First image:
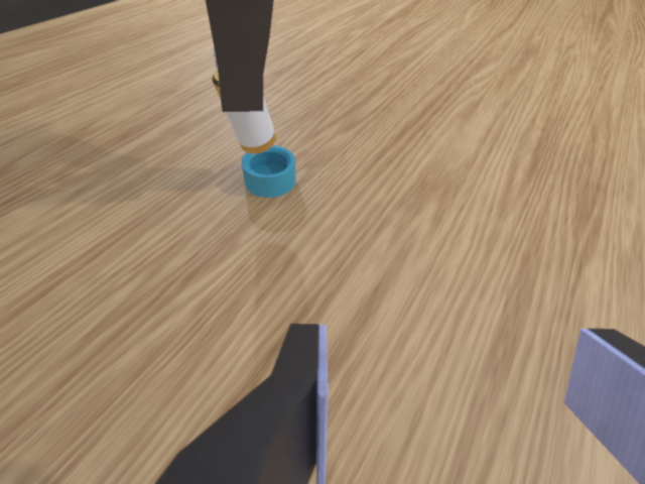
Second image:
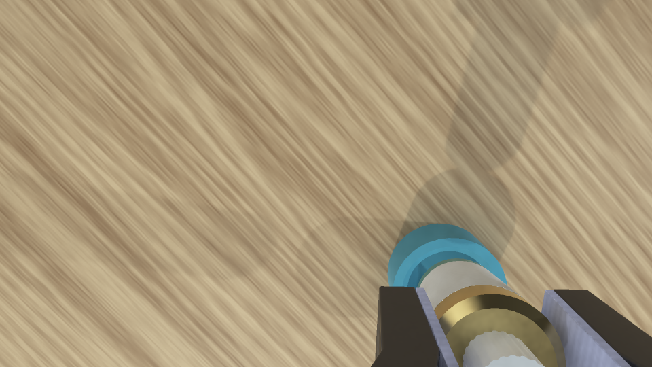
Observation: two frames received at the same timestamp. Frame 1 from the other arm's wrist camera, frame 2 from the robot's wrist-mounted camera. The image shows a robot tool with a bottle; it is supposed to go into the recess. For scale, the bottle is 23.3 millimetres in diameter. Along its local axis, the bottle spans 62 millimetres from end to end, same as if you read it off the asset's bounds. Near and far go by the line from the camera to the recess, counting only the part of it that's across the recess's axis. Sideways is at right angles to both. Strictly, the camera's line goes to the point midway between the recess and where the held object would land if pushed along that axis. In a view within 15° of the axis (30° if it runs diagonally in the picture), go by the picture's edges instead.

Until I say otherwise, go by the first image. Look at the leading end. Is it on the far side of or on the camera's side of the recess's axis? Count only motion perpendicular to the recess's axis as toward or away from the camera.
Camera's side
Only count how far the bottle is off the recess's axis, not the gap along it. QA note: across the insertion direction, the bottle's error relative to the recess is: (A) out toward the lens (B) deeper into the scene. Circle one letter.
A
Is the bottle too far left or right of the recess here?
left
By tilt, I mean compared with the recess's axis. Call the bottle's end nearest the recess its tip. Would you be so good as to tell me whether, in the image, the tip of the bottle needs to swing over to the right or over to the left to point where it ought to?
It needs to swing 11° over to the left.
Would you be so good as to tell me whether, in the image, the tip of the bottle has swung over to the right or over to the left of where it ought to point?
It has swung 11° over to the right.
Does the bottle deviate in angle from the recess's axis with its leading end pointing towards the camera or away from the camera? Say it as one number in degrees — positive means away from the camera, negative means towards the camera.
8
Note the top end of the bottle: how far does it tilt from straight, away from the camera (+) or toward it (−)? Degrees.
-8°
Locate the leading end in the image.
(258, 142)
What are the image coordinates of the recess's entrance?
(268, 160)
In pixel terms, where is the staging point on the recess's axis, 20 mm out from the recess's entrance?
(266, 134)
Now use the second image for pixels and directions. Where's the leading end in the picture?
(457, 298)
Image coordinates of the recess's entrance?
(449, 292)
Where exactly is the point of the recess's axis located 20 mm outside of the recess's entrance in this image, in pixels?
(466, 322)
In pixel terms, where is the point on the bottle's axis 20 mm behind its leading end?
(468, 317)
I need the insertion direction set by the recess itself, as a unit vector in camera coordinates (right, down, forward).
[0.04, -0.18, 0.98]
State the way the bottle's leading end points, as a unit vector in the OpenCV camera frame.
[0.15, 0.03, 0.99]
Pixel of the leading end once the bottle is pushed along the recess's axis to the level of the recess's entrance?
(444, 277)
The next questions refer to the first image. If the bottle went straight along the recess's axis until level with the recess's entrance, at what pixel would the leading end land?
(261, 163)
